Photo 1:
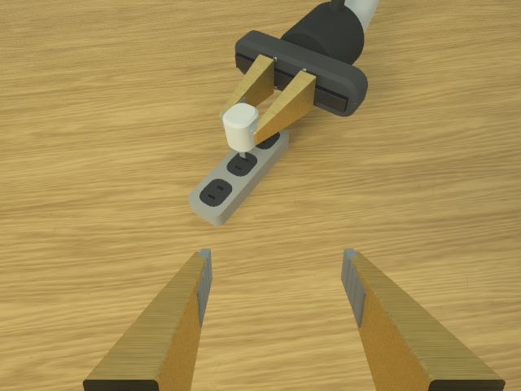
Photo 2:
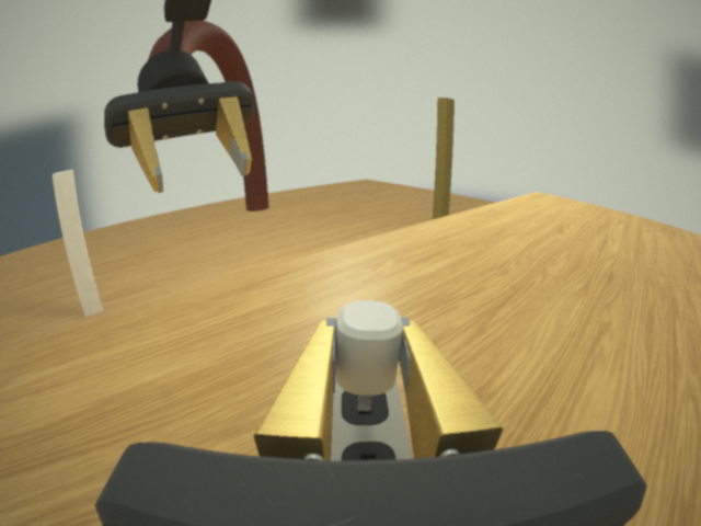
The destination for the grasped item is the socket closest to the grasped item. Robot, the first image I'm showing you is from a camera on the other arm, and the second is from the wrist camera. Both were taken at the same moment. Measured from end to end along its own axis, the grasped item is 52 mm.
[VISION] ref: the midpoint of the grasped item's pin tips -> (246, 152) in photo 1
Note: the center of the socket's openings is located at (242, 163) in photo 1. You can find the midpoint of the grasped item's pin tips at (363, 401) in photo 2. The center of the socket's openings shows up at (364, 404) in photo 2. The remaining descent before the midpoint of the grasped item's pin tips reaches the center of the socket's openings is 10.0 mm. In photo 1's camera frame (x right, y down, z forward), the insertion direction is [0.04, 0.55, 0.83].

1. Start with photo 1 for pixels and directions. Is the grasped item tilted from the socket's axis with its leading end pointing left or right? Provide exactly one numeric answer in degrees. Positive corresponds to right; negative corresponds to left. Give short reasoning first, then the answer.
Leading end at (246, 152)
50 mm back along its center line: (240, 115)
If it were straight, that would be at (242, 115)
The difference has a component of 1.7 px left
At about 1.13 px/mm, that's 1.7 / 1.13 = 1.5 mm
Its top leans asin(1.5 / 50) = 2° that way, so its leading end points right
Answer: +2

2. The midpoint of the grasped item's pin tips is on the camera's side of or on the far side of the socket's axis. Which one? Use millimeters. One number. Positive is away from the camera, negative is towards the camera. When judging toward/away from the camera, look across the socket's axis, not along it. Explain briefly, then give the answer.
Photo 1: leading end at (246, 152), socket at (242, 163)
Photo 2: leading end at (363, 401), socket at (364, 404)
Let g be the gap along the axis, d the offset away from photo 1's camera, and s the offset to the right in photo 1
s ≈ 6.0 mm
In photo 1 it looks 10.1 mm out along the axis: 0.64 g + 0.77 d - 0.01 s = 10.1
In photo 2 it looks 1.5 mm out along the axis: 0.7 g - 0.49 d - 0.52 s = 1.5
Solving: g = 10.0 mm, d = 4.9 mm
Answer: +4.9
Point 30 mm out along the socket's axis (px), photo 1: (239, 143)
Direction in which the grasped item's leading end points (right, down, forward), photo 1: [0.08, 0.56, 0.82]
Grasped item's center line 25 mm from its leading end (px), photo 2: (366, 364)
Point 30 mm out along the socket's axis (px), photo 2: (365, 362)
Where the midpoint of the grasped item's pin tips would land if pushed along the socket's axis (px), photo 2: (363, 414)
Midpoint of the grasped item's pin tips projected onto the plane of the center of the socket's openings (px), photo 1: (247, 159)
